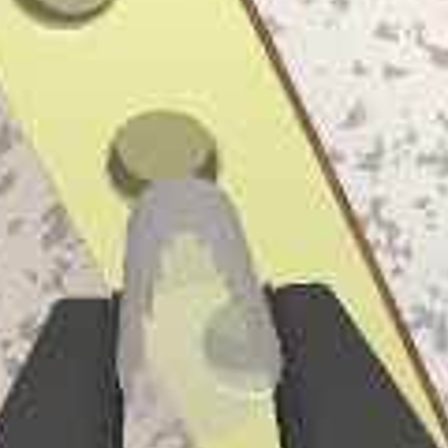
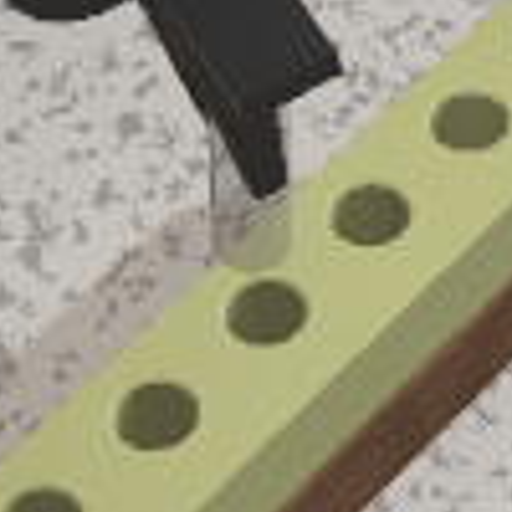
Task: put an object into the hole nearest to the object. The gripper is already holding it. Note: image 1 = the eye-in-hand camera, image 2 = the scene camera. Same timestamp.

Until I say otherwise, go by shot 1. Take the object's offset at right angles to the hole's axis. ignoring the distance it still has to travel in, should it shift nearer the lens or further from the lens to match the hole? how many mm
nearer the lens, 2 mm
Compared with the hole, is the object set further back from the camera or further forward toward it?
Further back
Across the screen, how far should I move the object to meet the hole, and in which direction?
3 mm to the left
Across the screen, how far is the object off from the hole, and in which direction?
3 mm to the right
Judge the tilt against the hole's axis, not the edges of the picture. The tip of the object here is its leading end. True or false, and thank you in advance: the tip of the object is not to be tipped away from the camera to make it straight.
True
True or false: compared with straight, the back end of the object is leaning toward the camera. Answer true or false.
true
